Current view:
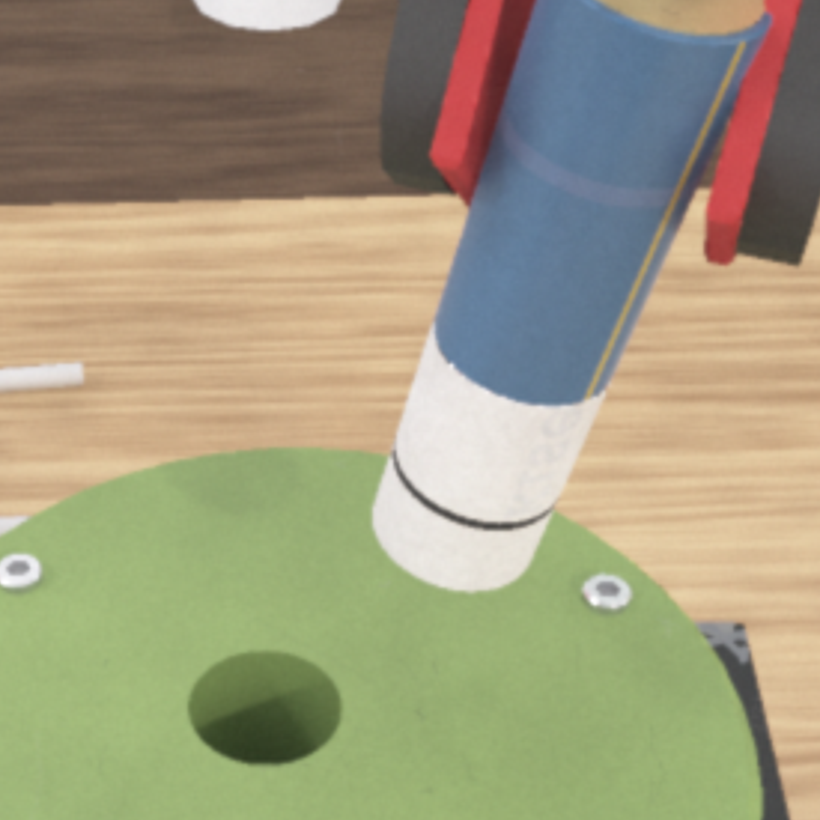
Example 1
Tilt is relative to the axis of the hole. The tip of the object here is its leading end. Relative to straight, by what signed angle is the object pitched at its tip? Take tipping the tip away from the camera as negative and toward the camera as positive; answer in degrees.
-3°

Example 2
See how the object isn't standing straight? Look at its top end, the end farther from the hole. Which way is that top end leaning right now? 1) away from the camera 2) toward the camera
2

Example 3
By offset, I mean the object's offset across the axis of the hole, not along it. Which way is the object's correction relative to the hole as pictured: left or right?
Left

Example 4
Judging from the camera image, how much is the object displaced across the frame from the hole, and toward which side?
16.0 mm toward the right

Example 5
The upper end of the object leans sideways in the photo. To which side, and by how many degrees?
Right, 10°
